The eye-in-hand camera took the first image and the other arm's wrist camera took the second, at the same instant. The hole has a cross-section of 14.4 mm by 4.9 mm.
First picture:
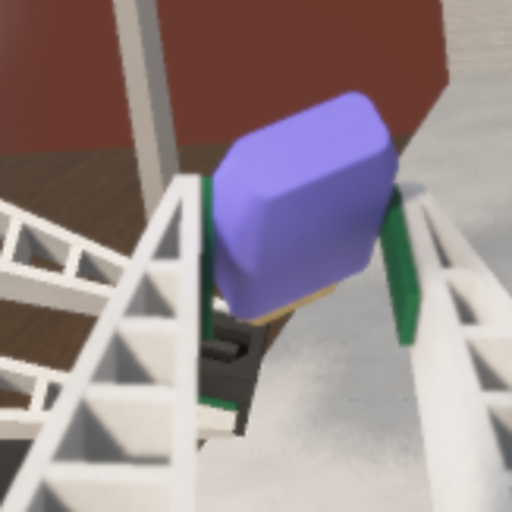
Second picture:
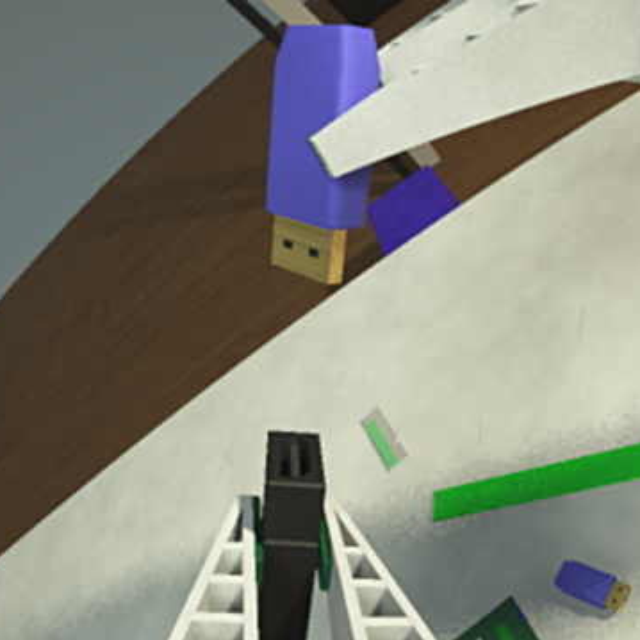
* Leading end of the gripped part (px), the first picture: [288, 293]
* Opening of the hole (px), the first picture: [198, 338]
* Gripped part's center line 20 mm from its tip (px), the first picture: [298, 228]
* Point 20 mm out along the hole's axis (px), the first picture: [200, 292]
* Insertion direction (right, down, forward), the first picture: [-0.04, 0.37, 0.93]
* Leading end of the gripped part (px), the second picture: [309, 272]
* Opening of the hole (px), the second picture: [295, 455]
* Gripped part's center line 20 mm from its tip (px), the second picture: [319, 151]
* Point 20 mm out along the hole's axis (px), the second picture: [305, 340]
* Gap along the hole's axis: 28 mm
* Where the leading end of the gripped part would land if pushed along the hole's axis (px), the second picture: [295, 427]
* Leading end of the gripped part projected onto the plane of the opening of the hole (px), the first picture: [271, 358]

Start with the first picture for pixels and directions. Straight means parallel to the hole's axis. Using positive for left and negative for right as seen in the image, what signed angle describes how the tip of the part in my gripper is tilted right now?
-2°

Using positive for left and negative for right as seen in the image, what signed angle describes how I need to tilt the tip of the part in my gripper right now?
2°

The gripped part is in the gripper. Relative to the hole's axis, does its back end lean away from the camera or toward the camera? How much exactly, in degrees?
0°

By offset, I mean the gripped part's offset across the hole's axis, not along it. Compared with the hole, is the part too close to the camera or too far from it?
Too close

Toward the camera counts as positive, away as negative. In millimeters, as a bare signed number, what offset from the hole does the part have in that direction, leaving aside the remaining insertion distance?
1

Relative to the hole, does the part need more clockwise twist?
Yes.

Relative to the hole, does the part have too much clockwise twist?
No.

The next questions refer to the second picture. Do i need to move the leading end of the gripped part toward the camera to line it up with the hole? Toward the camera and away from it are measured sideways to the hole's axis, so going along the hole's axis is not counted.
Yes

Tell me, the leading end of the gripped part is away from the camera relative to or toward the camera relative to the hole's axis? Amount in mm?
Away, 11 mm
